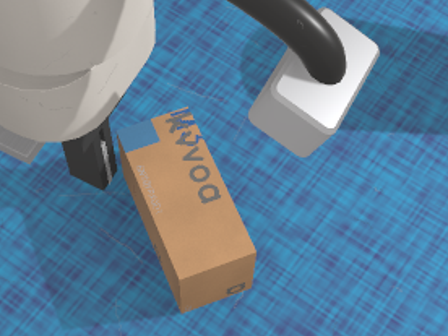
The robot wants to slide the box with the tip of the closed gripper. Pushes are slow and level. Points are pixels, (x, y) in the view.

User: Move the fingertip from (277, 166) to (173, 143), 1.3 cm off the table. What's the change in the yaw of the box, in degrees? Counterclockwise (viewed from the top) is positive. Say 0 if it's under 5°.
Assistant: 18
